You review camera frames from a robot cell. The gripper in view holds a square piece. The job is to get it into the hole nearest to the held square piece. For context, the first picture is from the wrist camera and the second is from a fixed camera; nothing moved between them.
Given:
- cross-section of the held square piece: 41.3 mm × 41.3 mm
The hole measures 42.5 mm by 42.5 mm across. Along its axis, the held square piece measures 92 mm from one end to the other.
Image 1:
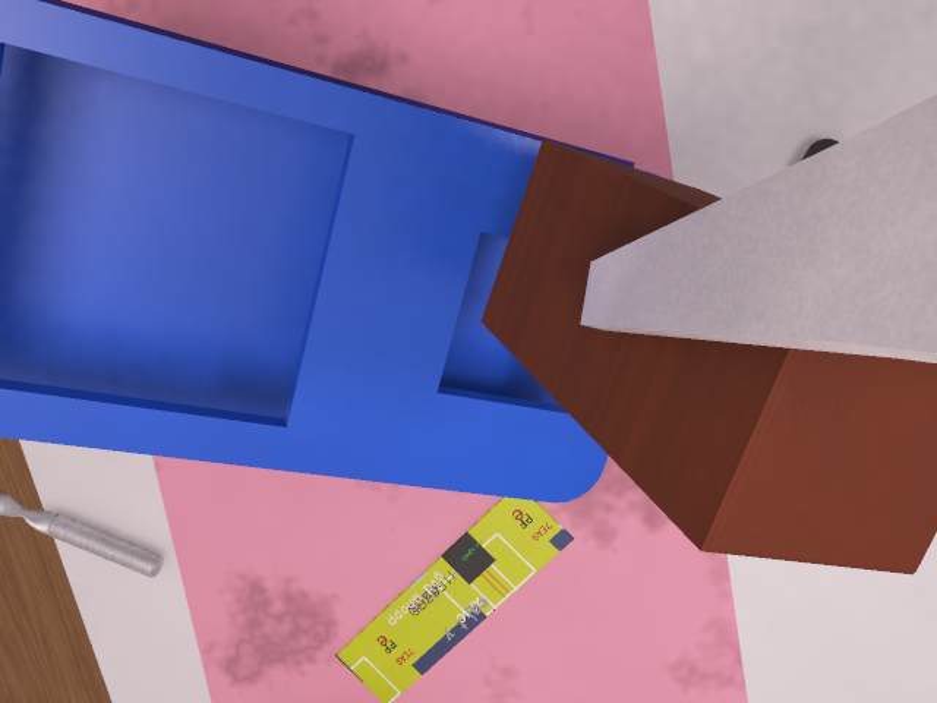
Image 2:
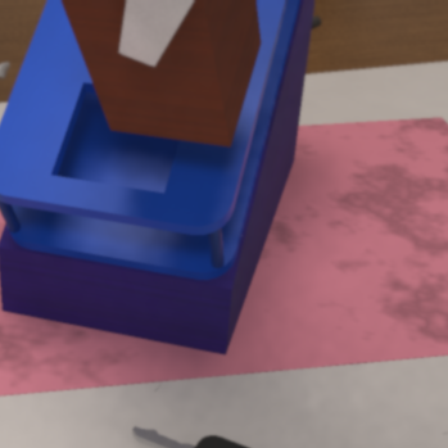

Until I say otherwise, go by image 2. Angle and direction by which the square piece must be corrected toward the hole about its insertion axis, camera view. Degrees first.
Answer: 2° counterclockwise

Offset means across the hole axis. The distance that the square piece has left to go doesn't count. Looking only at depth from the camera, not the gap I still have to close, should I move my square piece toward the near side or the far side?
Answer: Toward the far side.

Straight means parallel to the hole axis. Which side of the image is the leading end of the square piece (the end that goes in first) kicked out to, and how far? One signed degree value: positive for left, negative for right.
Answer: -4°

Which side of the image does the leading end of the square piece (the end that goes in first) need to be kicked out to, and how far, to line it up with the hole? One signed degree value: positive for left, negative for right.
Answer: 4°

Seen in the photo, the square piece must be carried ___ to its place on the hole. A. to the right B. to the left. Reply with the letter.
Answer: B

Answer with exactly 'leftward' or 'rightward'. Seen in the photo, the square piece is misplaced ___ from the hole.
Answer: rightward

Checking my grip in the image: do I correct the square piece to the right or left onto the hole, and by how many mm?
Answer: Left, 24.9 mm
